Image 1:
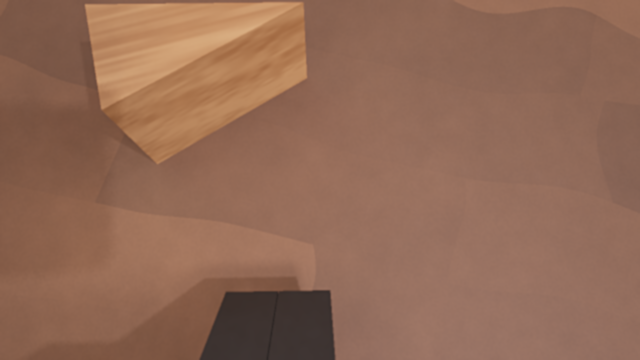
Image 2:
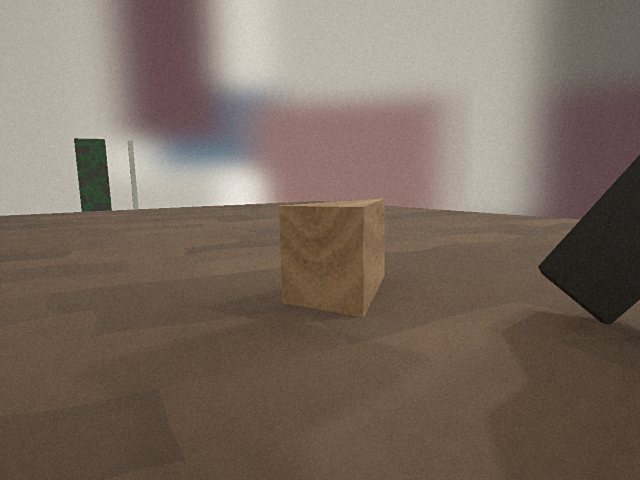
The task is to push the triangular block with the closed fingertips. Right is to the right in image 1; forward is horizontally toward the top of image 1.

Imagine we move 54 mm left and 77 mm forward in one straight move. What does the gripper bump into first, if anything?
The triangular block

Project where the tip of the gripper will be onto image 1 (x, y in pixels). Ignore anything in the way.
[123, 75]

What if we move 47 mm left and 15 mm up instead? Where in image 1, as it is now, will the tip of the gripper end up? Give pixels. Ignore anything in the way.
[72, 326]
